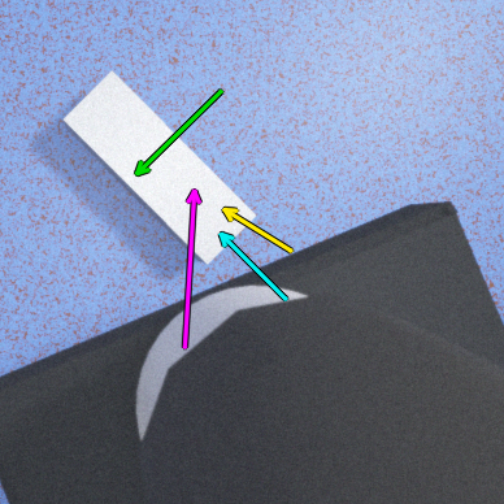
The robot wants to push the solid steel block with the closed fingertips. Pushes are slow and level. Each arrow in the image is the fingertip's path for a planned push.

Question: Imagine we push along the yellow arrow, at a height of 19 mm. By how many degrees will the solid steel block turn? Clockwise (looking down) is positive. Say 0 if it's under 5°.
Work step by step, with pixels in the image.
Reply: The push goes from [290, 250] to [224, 209].
In the image, it goes mostly left.
The center of mass is at [156, 170].
The push's line passes through the center of mass.
Pushing left, through the center of mass, slides it with almost no turn.
Answer: 0
